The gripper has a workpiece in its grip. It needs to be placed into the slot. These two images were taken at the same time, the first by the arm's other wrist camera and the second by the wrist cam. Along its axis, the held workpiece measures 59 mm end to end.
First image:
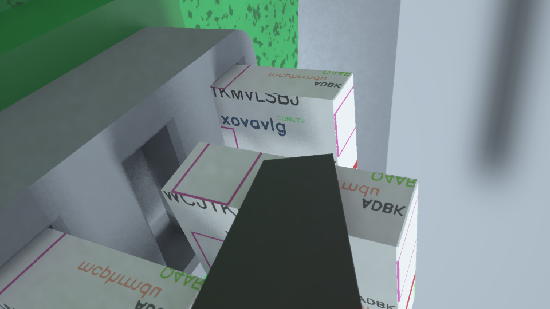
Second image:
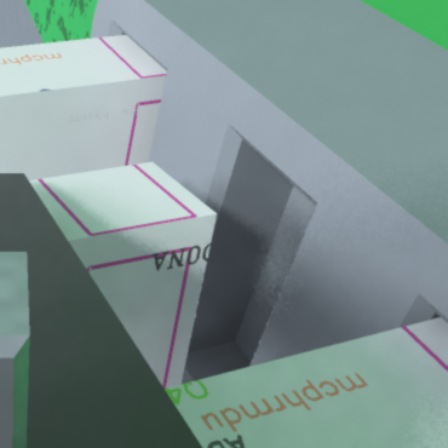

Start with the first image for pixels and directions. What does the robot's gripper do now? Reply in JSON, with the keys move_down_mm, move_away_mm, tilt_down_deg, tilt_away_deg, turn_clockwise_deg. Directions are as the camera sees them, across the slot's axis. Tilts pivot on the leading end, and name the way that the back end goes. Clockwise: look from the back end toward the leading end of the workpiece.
{"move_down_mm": -1.6, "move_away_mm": 1.3, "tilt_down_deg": 0, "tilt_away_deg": 0, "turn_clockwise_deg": 7}

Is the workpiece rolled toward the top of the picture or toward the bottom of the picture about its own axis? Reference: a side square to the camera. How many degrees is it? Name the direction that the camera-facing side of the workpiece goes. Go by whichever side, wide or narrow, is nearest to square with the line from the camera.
31.1° up
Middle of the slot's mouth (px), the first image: [175, 209]
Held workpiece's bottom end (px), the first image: [207, 223]
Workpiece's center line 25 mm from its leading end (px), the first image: [282, 243]
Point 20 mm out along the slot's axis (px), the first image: [228, 223]
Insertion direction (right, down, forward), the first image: [-0.89, -0.15, 0.43]
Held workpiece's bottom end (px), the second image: [161, 319]
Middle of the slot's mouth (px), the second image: [223, 296]
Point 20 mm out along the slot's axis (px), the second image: [124, 318]
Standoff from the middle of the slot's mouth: 13.9 mm
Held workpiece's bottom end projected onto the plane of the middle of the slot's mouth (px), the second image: [229, 303]
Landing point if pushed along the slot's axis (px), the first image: [171, 213]
